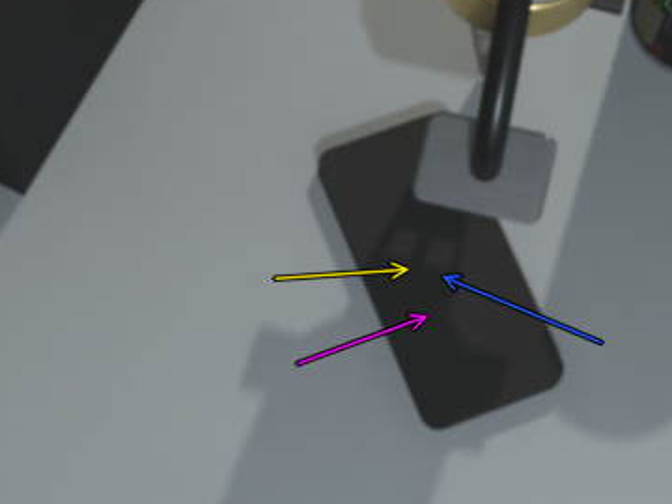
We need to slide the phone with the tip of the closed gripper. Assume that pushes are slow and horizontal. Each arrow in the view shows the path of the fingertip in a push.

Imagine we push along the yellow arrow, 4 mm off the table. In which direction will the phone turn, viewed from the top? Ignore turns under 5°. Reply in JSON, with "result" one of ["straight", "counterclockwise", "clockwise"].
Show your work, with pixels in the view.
The push goes from (275, 278) to (406, 269).
In the view, it goes mostly right.
The center of mass is at (437, 266).
The push's line passes through the center of mass.
Pushing right, through the center of mass, slides it with almost no turn.
Answer: {"result": "straight"}
